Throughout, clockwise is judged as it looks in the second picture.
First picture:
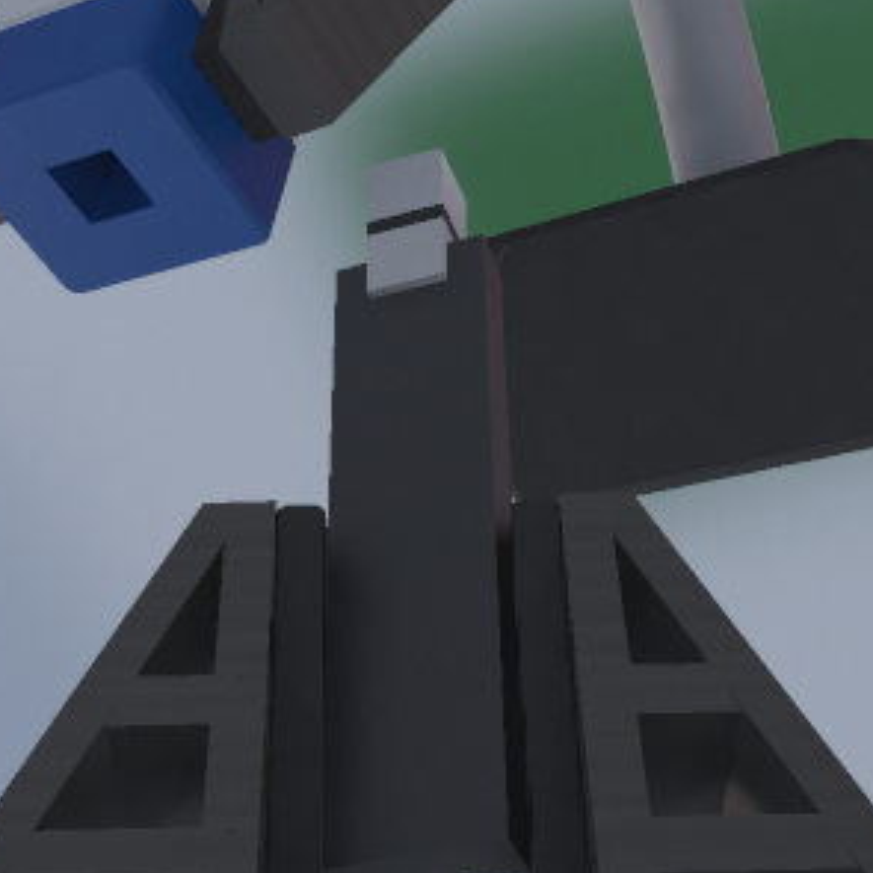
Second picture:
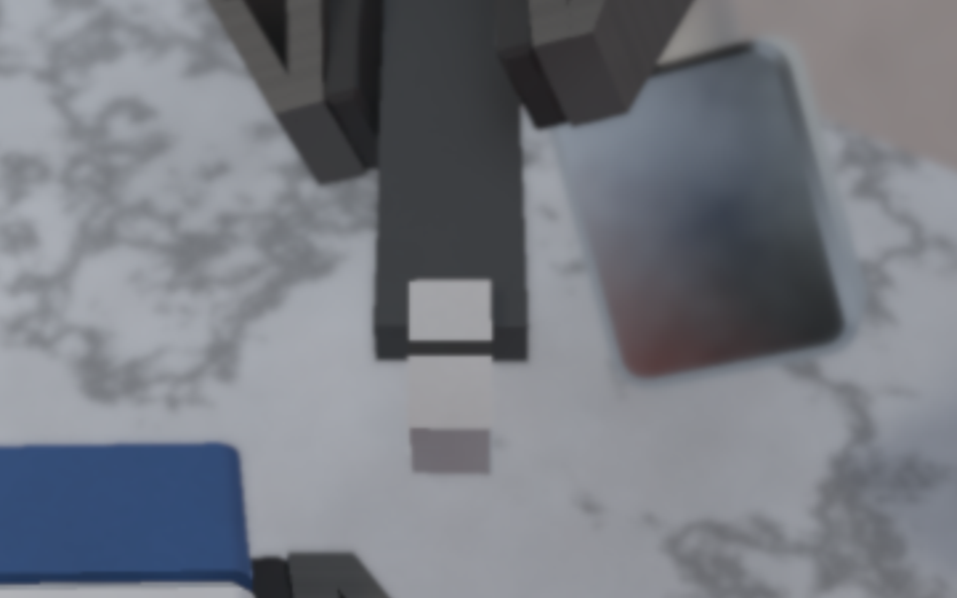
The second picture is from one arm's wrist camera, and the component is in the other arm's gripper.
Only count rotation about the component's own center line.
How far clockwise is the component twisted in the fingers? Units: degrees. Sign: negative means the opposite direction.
+18
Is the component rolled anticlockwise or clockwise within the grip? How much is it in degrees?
Clockwise, 18°
